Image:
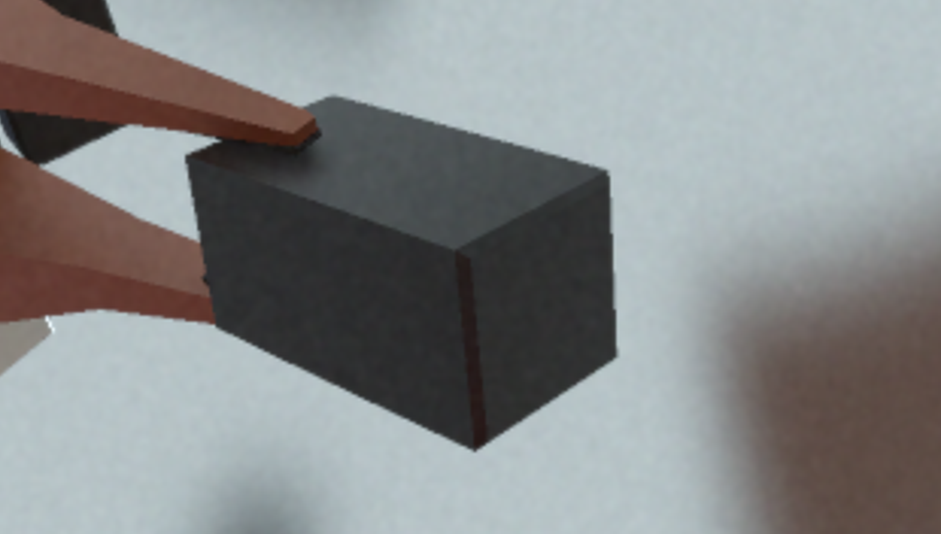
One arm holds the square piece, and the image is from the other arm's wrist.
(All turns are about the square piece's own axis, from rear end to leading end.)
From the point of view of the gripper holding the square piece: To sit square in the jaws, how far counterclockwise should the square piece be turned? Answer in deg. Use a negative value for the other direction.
-11

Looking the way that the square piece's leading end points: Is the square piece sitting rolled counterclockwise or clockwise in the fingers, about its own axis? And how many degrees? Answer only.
counterclockwise, 11°

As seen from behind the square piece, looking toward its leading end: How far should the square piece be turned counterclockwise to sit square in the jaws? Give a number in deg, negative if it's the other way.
-11

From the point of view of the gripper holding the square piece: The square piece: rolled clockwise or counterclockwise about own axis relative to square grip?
counterclockwise
